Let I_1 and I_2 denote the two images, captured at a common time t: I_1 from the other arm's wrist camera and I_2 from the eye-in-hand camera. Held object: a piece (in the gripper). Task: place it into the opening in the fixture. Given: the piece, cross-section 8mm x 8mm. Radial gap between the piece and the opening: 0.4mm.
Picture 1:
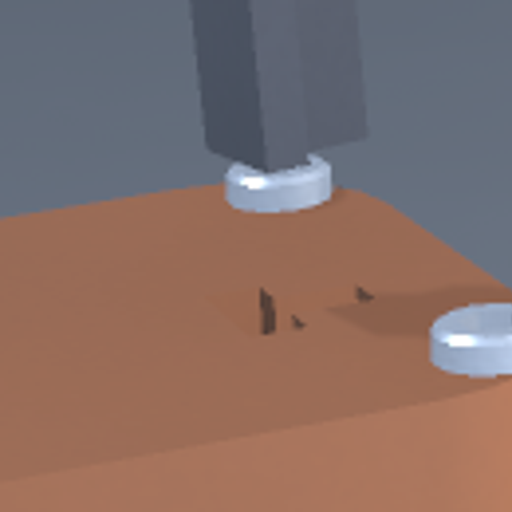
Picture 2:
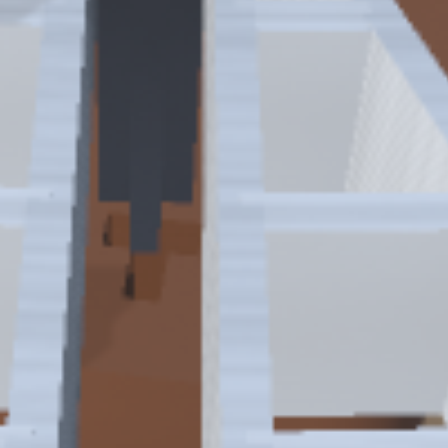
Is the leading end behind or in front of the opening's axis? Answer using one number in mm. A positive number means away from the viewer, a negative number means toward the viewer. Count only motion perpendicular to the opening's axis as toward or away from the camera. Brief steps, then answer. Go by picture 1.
Picture 1: leading end at (297, 148), opening at (296, 304)
Picture 2: leading end at (145, 214), opening at (148, 258)
Let g be the gap along the axis, d the offset away from picture 1's camera, and s the offset to the right in picture 1
s ≈ 0.8 mm
In picture 1 it looks 8.9 mm out along the axis: 0.95 g + 0.3 d = 8.9
In picture 2 it looks -0.1 mm across the axis (right is positive): 0.87 d - 0.49 s = -0.1
Solving: g = 9.3 mm, d = 0.3 mm
Answer: +0.3

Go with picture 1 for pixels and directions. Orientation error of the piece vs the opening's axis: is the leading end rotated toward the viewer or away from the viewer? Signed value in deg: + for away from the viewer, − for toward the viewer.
-1

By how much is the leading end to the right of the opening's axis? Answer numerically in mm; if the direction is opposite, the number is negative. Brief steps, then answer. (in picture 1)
Leading end at (297, 148), opening at (296, 304)
Gap along the axis ≈ 9.2 mm
Pushed straight in, it lands at (308, 301)
Its miss has a component of 12.7 px to the right
Scale that way ≈ 16.83 px/mm
Offset = 12.7 / 16.83 = 0.8 mm
Answer: +0.8

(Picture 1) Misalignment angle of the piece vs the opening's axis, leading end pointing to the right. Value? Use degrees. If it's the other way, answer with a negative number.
+2

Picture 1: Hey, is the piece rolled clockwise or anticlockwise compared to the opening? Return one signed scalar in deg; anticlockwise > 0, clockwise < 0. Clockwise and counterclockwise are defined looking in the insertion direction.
+8

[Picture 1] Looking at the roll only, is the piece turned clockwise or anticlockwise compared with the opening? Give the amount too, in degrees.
8 deg anticlockwise
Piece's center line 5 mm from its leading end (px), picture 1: (289, 61)
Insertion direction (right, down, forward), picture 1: [0.07, 0.87, 0.49]
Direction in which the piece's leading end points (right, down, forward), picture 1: [0.10, 0.88, 0.46]
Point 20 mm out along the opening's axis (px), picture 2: (143, 138)
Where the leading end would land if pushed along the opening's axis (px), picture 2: (147, 266)

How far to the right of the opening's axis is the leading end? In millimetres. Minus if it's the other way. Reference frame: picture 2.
-0.1

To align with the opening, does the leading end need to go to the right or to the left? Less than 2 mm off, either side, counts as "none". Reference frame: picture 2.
none
